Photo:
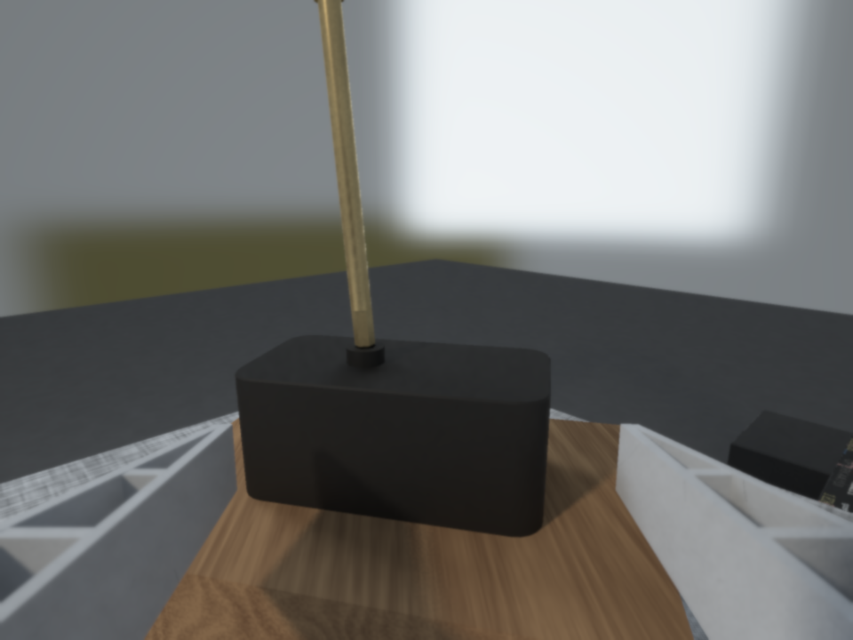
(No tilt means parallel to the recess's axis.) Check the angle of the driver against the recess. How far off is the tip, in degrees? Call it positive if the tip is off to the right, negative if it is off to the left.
+4°
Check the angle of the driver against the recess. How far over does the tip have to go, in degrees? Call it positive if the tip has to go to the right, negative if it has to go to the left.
-4°
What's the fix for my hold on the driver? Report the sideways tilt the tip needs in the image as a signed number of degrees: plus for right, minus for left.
-4°
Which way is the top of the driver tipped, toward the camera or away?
away
